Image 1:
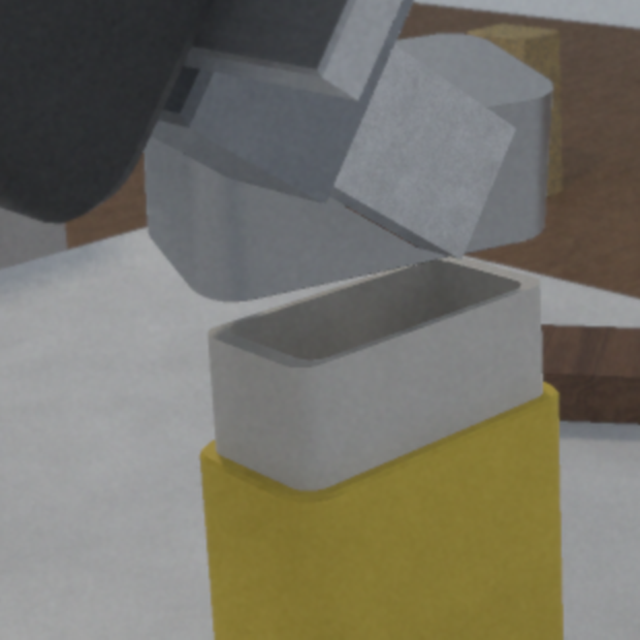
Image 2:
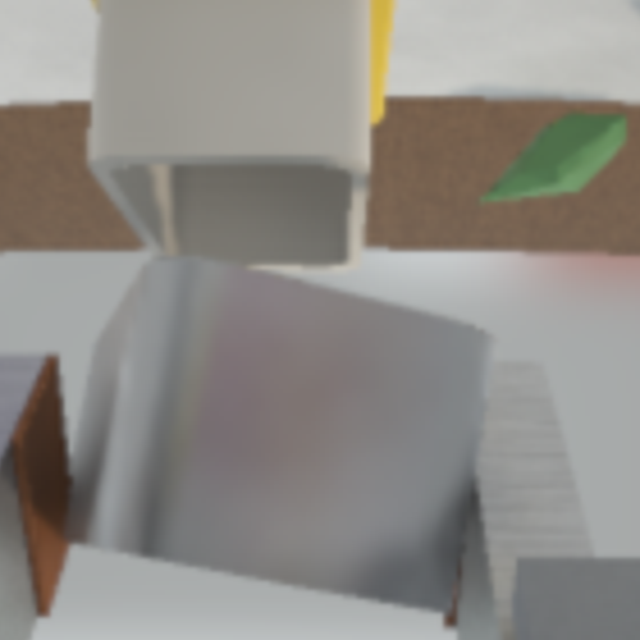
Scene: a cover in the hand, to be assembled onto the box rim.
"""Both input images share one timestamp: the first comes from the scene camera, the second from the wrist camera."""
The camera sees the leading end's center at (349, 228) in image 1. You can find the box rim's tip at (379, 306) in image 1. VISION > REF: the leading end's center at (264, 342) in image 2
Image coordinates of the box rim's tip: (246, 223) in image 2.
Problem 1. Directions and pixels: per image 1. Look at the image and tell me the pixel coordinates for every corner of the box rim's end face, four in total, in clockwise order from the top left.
(197, 332), (443, 252), (549, 281), (301, 372)
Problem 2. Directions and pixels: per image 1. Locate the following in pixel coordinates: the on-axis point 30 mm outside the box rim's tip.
(369, 105)
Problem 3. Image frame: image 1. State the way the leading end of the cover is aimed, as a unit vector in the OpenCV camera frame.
[-0.04, 0.92, 0.40]
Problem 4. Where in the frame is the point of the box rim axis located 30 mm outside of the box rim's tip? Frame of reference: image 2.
(238, 532)
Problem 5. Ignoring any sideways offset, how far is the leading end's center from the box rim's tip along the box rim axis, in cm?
1.21 cm
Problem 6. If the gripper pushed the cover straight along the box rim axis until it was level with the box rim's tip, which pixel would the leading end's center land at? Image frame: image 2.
(267, 216)
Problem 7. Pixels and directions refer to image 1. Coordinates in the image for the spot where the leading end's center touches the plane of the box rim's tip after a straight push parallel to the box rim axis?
(353, 308)
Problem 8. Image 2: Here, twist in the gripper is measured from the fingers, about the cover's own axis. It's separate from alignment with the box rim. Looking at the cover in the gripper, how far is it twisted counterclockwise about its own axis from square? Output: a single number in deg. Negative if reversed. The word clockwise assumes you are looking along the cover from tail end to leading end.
-16
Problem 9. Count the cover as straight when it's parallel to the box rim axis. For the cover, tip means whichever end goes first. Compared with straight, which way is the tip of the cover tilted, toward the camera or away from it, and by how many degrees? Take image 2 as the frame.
Away from the camera, 3°
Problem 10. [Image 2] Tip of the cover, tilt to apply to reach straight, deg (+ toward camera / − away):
3°
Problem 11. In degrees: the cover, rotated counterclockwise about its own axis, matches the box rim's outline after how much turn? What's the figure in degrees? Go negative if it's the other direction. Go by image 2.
16
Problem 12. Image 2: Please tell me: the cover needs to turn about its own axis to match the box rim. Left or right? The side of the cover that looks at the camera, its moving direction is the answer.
left
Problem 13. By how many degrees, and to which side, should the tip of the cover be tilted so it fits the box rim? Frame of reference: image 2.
10° to the left
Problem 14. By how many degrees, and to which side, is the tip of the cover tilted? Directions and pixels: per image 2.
10° to the right
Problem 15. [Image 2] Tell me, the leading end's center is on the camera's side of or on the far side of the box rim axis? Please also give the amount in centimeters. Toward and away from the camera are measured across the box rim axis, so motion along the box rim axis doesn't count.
0.32 cm to the camera's side
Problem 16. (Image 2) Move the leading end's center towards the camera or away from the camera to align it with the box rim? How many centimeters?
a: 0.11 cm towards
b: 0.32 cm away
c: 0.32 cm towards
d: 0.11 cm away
b
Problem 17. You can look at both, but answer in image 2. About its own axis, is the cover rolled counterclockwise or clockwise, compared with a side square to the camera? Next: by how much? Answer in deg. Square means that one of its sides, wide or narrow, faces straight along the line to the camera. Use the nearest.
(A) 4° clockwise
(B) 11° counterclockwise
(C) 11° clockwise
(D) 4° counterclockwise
C
